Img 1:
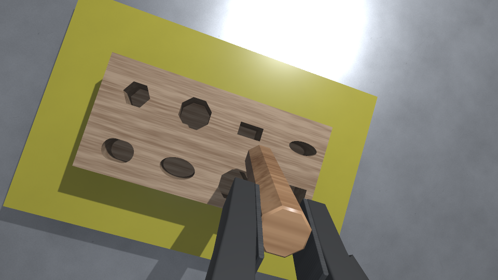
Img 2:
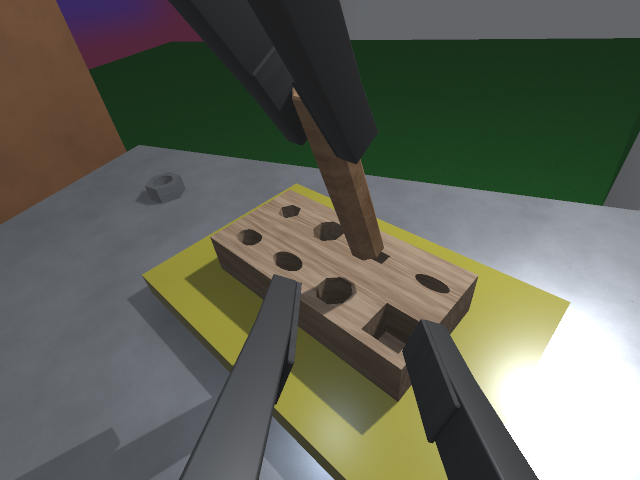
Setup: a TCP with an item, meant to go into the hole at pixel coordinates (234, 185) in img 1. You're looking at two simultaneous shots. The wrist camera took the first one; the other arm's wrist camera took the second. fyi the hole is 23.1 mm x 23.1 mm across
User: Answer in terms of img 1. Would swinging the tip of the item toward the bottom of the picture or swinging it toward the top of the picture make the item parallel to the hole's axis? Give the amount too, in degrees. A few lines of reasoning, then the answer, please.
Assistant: Tip at (259, 159)
50 mm back along its center line: (267, 182)
If it were straight, that would be at (278, 161)
The difference has a component of 20.9 px toward the bottom of the picture
At about 1.8 px/mm, that's 20.9 / 1.8 = 11.6 mm
Its tail end leans asin(11.6 / 50) = 13° that way, so its tip points toward the top of the picture
=> 13° down
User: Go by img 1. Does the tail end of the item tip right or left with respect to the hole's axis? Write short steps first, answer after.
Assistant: Tip at (259, 159)
50 mm back along its center line: (267, 182)
If it were straight, that would be at (278, 161)
The difference has a component of 10.6 px left
At about 1.74 px/mm, that's 10.6 / 1.74 = 6.1 mm
Its tail end leans asin(6.1 / 50) = 7° that way, so its tip points right
=> Left
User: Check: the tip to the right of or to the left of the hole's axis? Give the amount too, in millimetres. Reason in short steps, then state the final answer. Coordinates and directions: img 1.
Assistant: Tip at (259, 159), hole at (234, 185)
Gap along the axis ≈ 24.5 mm
Pushed straight in, it lands at (253, 158)
Its miss has a component of 19.5 px right
Scale that way ≈ 1.26 px/mm
Offset = 19.5 / 1.26 = 15.5 mm
=> 15.5 mm right
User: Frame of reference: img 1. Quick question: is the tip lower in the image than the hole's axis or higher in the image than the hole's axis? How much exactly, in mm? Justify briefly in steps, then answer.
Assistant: Tip at (259, 159), hole at (234, 185)
Gap along the axis ≈ 24.5 mm
Pushed straight in, it lands at (253, 158)
Its miss has a component of 26.4 px toward the top of the picture
Scale that way ≈ 1.28 px/mm
Offset = 26.4 / 1.28 = 20.6 mm
=> 20.6 mm higher
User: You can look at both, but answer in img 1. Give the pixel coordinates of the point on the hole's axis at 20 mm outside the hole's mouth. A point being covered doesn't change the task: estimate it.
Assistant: (237, 188)
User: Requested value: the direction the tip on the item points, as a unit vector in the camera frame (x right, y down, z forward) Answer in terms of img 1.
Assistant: [-0.04, -0.20, 0.98]
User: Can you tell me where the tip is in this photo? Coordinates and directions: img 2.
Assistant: (367, 247)
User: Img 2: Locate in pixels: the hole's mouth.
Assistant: (334, 290)
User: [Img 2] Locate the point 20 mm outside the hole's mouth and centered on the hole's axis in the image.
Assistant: (332, 268)
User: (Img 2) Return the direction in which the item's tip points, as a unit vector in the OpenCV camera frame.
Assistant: [0.29, 0.62, 0.73]
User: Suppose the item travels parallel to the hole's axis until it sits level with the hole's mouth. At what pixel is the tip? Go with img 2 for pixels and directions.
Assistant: (367, 275)
